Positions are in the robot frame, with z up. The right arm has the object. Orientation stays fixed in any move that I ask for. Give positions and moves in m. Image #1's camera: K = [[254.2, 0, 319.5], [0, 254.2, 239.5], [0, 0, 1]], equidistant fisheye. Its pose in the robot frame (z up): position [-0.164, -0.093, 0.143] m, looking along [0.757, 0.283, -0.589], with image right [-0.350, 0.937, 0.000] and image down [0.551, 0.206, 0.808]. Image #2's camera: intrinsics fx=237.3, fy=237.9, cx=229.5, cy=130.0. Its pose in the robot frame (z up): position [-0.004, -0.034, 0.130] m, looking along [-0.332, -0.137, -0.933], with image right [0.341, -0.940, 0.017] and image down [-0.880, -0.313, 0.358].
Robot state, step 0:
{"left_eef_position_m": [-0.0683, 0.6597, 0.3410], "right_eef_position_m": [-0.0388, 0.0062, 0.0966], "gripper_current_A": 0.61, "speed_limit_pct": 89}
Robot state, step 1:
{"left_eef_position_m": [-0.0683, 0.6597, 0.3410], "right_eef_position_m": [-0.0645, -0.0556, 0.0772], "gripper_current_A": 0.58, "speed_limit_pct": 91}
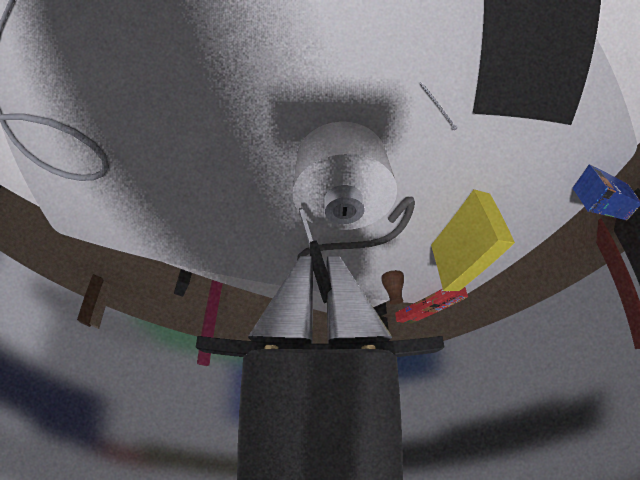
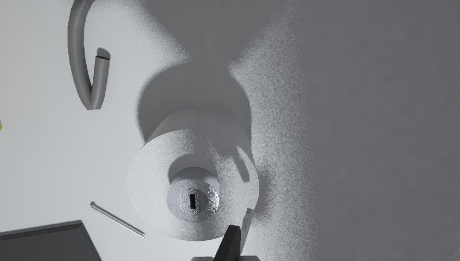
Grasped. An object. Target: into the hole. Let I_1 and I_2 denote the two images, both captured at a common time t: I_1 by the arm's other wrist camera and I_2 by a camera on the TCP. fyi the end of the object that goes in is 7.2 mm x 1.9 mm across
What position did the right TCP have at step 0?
[-0.0388, 0.0062, 0.0966]
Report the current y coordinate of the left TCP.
0.6597 m
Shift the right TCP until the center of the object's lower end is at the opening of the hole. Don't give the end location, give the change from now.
[-0.0049, 0.0245, -0.0019]
